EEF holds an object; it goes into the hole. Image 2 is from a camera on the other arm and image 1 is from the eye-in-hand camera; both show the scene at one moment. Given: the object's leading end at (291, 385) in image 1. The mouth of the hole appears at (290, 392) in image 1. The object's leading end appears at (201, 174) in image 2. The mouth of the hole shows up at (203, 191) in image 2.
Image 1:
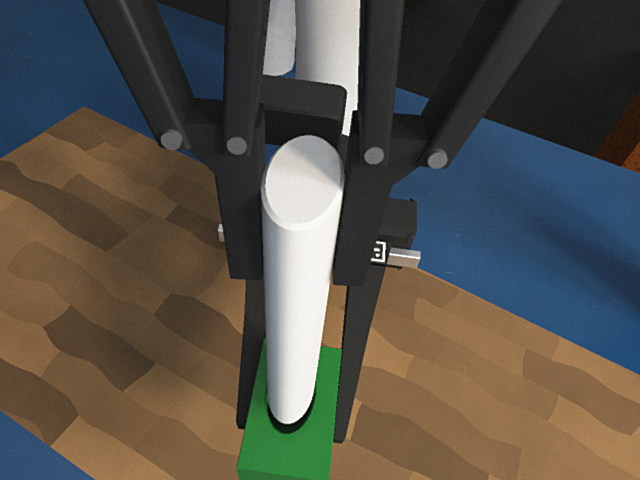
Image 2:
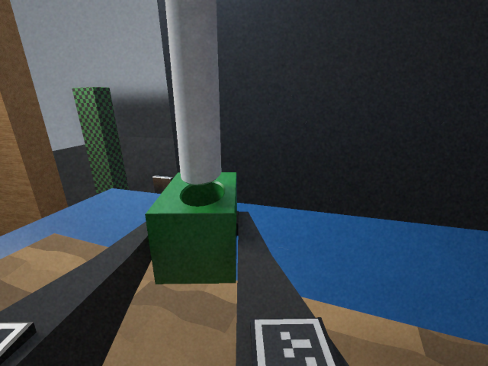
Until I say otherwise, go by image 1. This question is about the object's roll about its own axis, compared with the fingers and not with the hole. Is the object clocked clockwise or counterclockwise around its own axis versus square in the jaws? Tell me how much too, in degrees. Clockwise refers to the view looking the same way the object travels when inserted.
Clockwise, 5°
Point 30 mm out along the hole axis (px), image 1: (292, 366)
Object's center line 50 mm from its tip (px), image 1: (294, 334)
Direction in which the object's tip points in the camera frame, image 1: [-0.07, 0.64, 0.76]
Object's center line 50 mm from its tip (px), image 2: (196, 77)
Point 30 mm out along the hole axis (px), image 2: (200, 138)
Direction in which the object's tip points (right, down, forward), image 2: [0.00, 0.94, 0.34]
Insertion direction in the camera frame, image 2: [0.00, 0.94, 0.33]
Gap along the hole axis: 9.9 mm
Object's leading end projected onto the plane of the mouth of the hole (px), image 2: (202, 191)
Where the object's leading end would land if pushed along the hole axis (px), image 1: (290, 393)
